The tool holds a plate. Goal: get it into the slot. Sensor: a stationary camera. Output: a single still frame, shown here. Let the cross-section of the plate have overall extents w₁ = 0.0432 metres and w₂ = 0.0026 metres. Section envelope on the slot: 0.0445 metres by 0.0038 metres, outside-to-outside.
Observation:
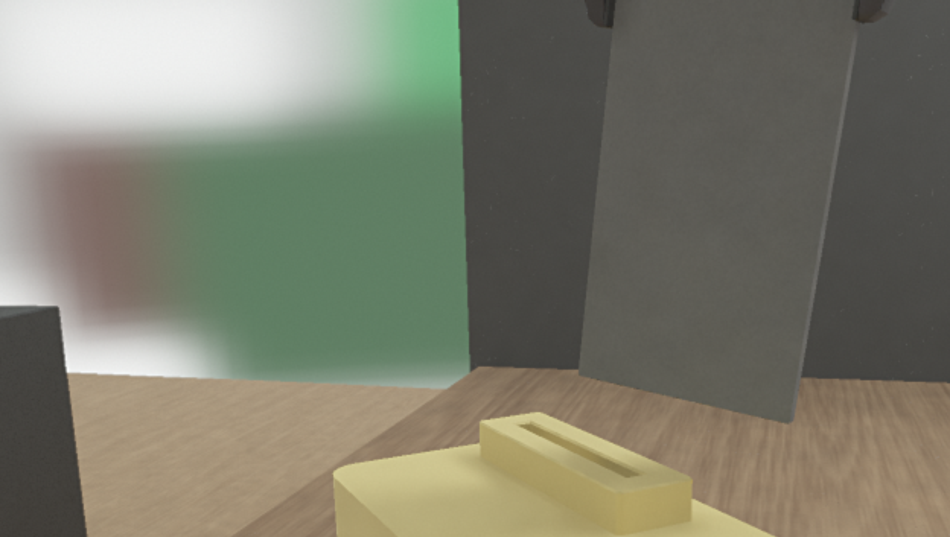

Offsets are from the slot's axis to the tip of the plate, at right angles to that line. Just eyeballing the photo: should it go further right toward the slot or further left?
It should go further left.
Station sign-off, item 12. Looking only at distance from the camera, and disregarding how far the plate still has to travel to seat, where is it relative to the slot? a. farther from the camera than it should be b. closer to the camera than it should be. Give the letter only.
b
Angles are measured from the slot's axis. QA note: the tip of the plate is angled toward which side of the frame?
Left
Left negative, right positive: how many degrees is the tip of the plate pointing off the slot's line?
-6°
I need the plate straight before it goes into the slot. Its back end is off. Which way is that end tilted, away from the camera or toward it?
Toward the camera.
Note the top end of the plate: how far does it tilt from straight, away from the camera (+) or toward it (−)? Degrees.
-2°
